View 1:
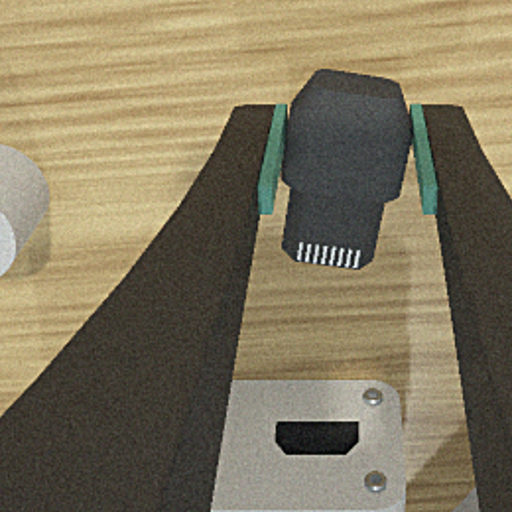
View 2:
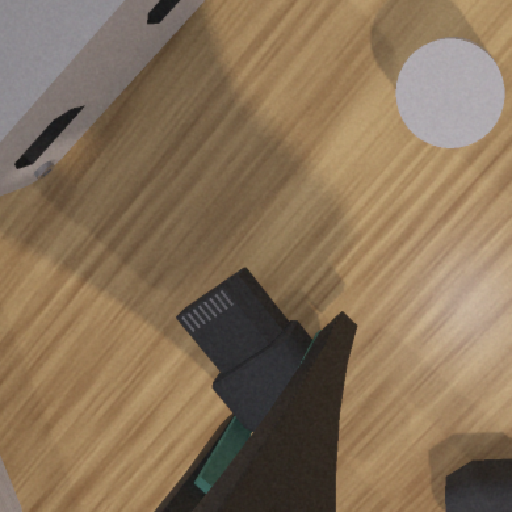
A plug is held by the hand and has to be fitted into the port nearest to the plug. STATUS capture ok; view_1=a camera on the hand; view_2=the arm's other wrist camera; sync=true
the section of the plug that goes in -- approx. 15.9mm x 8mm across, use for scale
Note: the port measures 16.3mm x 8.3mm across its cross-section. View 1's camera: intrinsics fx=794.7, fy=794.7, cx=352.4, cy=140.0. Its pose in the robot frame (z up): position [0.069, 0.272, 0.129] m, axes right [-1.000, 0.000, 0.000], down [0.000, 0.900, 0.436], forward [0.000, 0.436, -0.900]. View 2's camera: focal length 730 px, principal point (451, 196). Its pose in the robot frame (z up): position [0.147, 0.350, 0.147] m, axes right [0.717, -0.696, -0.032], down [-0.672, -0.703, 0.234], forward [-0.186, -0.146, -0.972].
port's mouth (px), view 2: (46, 138)
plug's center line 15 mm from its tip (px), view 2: (255, 352)
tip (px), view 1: (327, 253)
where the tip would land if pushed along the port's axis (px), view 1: (330, 428)
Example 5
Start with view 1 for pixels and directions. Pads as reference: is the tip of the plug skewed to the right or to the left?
left
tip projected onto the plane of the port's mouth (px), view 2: (45, 145)
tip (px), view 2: (207, 294)
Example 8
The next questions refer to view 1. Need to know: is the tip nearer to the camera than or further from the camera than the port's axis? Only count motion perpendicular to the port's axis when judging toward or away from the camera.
further
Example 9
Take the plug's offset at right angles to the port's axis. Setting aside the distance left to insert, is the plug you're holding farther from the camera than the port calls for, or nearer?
Farther
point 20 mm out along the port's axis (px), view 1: (314, 356)
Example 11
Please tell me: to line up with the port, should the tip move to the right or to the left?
left
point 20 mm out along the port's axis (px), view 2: (129, 214)
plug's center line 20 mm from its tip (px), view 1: (345, 150)
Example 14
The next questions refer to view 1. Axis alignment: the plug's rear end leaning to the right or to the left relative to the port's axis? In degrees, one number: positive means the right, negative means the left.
9
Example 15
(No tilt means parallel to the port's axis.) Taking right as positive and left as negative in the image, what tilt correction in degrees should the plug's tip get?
9°
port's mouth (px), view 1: (317, 437)
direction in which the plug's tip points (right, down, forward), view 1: [-0.16, 0.89, 0.43]
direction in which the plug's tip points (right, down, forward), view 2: [-0.57, -0.80, -0.18]
